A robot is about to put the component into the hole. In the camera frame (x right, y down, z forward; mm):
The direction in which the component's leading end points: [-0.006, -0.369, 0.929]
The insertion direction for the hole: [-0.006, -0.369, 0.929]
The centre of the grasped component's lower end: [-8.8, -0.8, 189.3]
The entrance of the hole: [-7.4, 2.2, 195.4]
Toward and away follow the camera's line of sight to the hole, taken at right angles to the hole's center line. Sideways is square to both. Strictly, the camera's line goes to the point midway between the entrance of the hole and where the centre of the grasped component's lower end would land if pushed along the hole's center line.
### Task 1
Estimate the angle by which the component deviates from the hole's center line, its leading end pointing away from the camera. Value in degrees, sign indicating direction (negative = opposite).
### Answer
0

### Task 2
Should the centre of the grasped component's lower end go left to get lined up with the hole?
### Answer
no

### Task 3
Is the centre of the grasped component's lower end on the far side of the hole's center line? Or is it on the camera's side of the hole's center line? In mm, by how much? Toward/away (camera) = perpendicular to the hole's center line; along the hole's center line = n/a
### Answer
4.9 mm to the camera's side
